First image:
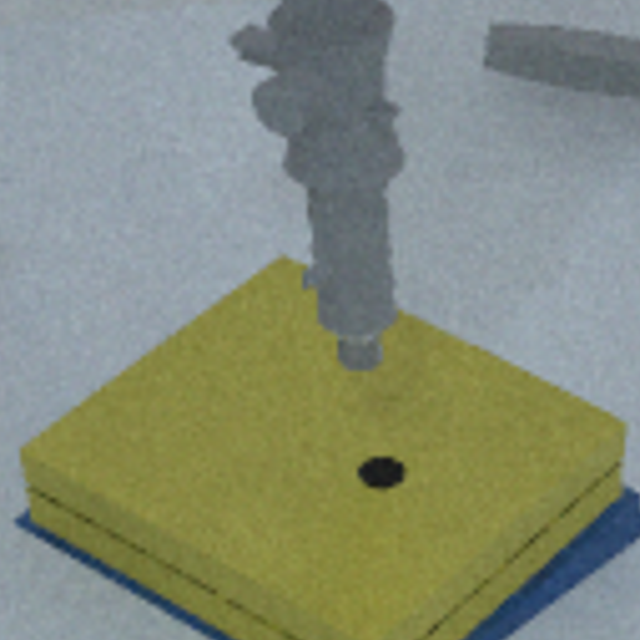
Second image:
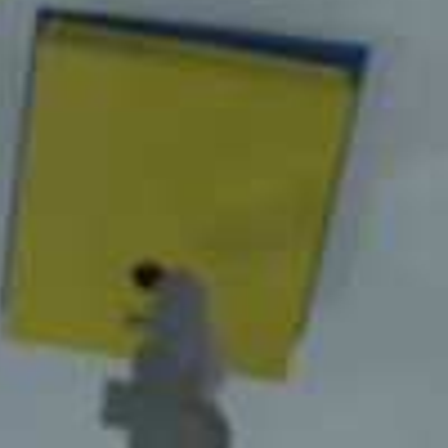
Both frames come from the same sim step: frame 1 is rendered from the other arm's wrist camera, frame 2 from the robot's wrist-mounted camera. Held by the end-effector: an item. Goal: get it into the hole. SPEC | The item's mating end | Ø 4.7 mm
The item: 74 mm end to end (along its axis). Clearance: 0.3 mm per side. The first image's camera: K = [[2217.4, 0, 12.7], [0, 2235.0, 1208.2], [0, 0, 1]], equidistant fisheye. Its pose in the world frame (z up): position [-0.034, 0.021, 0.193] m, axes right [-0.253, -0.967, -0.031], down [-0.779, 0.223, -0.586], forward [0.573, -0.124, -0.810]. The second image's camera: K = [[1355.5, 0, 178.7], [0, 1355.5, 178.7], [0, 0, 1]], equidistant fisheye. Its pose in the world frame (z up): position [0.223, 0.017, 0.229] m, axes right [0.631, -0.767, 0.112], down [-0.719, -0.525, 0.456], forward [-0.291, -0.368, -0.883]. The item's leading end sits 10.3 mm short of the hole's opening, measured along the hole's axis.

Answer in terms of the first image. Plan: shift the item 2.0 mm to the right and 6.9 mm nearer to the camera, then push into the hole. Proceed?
Not yet. Tilt the item's rear end 2° to the right and 4° nearer to the camera, pivoting on its tip. Then make that move, and slide it straight in.
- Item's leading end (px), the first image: (360, 360)
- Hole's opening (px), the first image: (382, 472)
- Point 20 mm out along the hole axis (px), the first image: (378, 328)
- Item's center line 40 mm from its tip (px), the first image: (332, 31)
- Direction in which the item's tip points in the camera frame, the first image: [0.17, 0.55, 0.82]
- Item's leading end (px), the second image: (179, 281)
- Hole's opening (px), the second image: (149, 276)
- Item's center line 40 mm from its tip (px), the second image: (179, 433)
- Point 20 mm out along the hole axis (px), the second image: (141, 347)
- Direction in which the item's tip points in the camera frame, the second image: [0.00, -0.38, 0.92]
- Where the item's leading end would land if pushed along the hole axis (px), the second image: (181, 247)
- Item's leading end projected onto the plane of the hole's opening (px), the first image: (363, 431)
